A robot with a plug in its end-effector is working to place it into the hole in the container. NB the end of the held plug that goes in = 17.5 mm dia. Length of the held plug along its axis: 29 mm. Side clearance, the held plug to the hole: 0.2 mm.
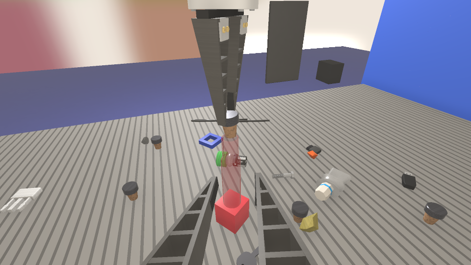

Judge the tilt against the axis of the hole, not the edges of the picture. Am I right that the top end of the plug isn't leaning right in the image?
Yes

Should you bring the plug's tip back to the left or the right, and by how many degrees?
The left, 5°
